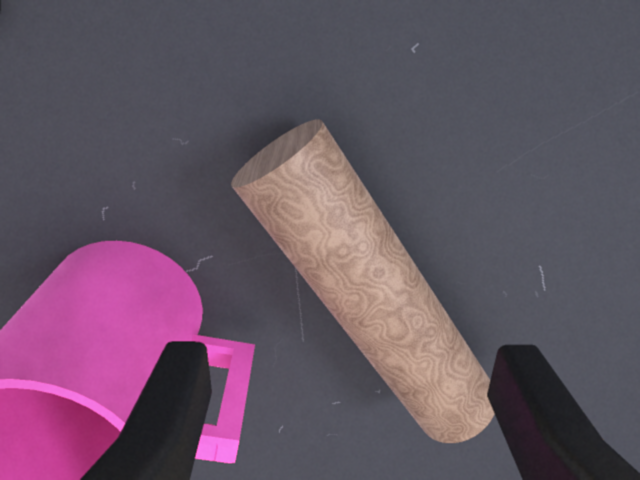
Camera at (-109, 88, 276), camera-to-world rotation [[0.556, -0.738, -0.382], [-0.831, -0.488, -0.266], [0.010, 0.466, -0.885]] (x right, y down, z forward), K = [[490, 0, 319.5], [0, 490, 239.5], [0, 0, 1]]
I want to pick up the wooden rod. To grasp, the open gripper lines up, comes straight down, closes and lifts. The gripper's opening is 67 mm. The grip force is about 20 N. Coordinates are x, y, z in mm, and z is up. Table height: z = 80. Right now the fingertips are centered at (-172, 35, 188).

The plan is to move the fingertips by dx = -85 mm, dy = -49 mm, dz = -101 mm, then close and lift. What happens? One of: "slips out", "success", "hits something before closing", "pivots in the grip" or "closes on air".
hits something before closing

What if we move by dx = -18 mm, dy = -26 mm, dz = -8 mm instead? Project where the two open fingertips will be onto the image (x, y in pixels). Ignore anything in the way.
(266, 429) and (504, 430)

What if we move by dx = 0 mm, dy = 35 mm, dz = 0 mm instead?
(64, 303) and (373, 306)
